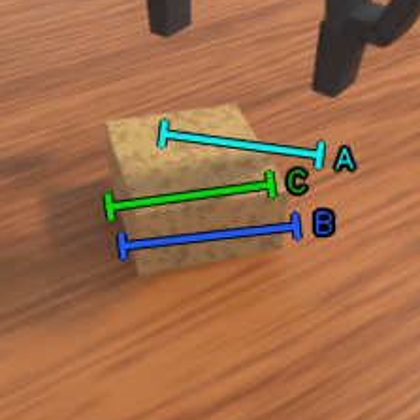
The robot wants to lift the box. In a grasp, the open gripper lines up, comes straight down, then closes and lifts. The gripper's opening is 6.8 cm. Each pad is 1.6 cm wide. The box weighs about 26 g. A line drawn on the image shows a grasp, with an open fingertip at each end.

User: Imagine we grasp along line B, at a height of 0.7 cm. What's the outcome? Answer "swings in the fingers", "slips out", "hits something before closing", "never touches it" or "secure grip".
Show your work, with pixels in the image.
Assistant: Open fingertips: (122, 246) and (296, 226)
Way in: clear.
The fingers overlap it by 2.2 cm from their tips.
Width at the pads: 5.7 cm
Once gripped, the pads press on it head-on.
Weight: about 26 g
Center of mass: (190, 183), 2.7 cm horizontally from the middle of where it's gripped
The pads can hold that.
Answer: secure grip
